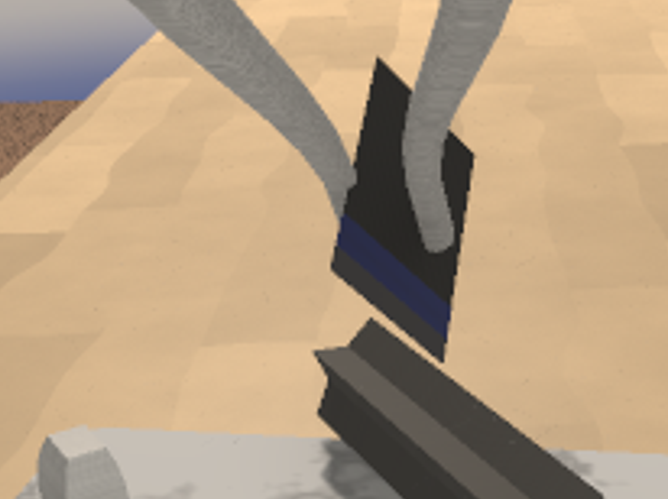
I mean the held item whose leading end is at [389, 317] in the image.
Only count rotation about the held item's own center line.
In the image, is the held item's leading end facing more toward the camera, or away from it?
toward
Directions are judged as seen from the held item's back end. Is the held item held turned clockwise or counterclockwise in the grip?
clockwise
